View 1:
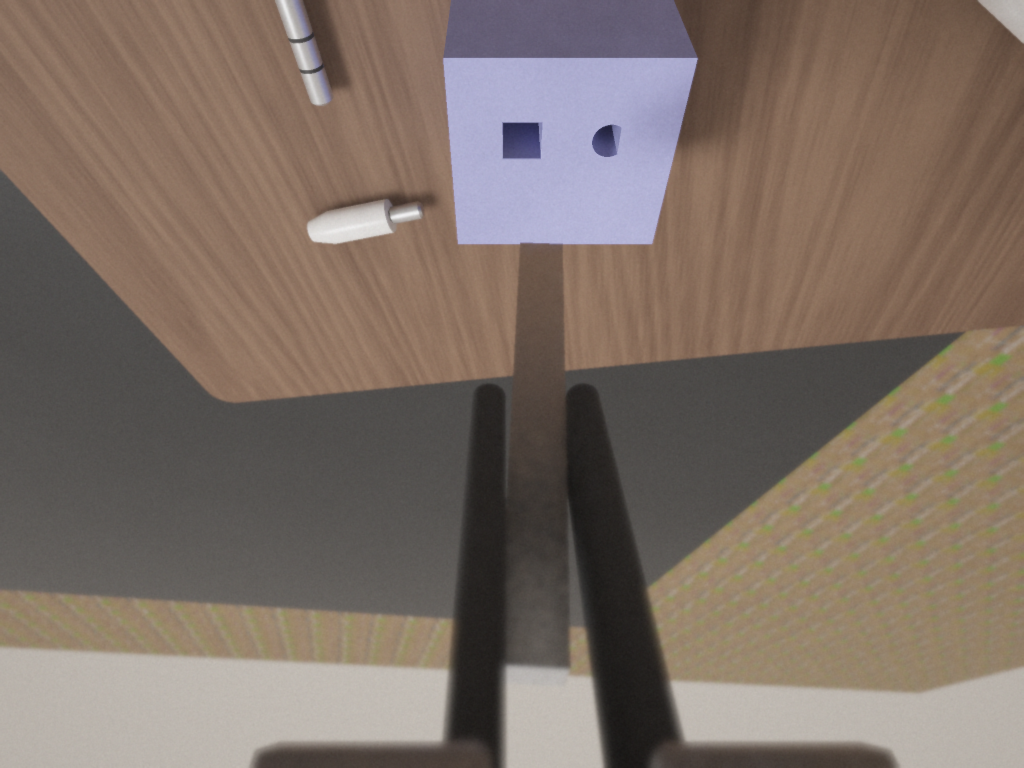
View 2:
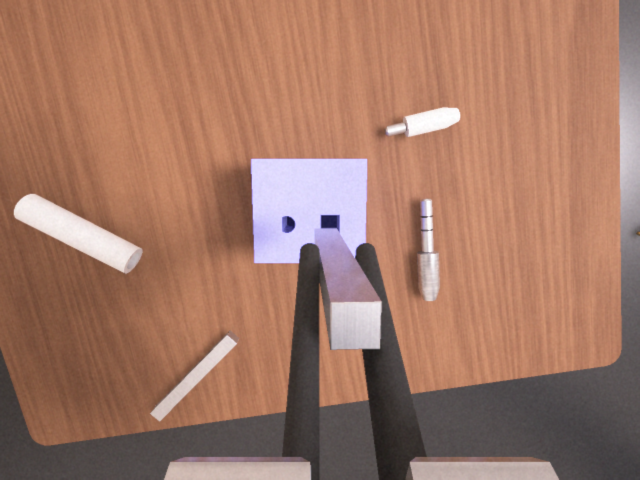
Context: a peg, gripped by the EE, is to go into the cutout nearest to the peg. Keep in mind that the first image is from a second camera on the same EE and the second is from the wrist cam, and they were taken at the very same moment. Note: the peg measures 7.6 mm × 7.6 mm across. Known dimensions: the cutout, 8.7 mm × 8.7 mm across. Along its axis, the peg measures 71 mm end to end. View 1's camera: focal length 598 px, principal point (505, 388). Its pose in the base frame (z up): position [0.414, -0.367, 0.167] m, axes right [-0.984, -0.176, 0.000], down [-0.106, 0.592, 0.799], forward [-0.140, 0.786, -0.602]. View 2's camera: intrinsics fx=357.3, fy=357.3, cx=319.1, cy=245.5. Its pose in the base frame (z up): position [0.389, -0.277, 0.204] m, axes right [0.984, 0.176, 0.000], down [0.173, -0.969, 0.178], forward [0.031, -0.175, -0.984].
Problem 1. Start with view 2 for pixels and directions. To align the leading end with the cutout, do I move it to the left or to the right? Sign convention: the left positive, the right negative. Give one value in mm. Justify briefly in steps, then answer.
Leading end at (325, 239), cutout at (329, 224)
Gap along the axis ≈ 40.1 mm
Pushed straight in, it lands at (324, 225)
Its miss has a component of 5.8 px to the left
Scale that way ≈ 2.2 px/mm
Offset = 5.8 / 2.2 = 2.6 mm
Final answer: -2.6

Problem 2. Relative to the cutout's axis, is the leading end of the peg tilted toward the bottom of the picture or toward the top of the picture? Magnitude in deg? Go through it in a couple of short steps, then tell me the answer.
Leading end at (325, 239)
50 mm back along its center line: (341, 283)
If it were straight, that would be at (329, 278)
The difference has a component of 5.9 px toward the bottom of the picture
At about 4.67 px/mm, that's 5.9 / 4.67 = 1.3 mm
Its rear end leans asin(1.3 / 50) = 1° that way, so its leading end points toward the top of the picture
Final answer: up, 1°
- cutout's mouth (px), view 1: (522, 141)
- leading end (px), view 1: (540, 259)
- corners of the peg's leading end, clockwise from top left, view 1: (520, 241), (562, 243), (559, 275), (519, 274)
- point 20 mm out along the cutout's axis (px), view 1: (523, 195)
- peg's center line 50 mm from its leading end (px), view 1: (535, 505)
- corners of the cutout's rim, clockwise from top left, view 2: (320, 214), (339, 214), (339, 233), (320, 233)
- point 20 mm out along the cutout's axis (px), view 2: (331, 230)
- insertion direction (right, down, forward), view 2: [0.00, -0.18, 0.98]
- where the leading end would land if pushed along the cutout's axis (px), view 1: (534, 139)
